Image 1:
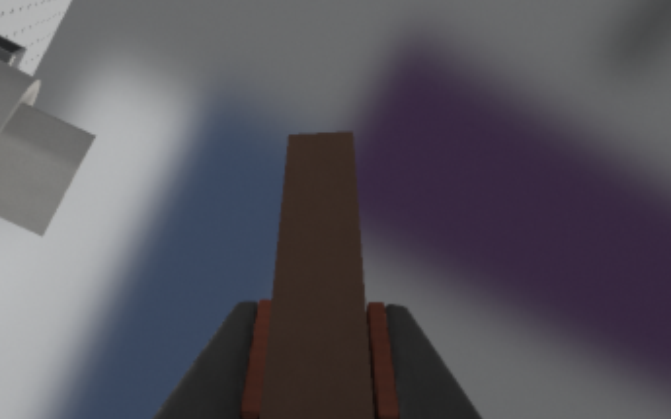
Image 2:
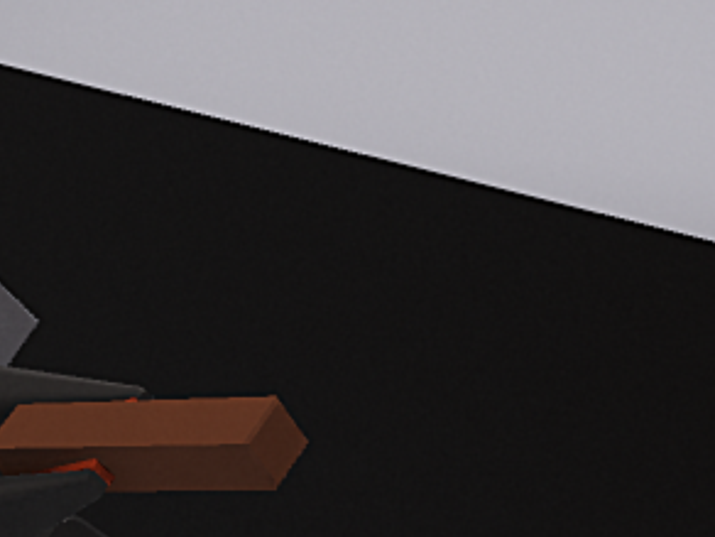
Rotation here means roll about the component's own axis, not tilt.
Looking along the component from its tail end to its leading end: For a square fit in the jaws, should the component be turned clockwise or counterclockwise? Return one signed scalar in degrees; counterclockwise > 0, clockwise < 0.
-4
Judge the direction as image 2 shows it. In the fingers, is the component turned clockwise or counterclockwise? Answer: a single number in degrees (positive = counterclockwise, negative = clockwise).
-4
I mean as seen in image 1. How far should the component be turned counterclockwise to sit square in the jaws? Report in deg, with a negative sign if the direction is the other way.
-4
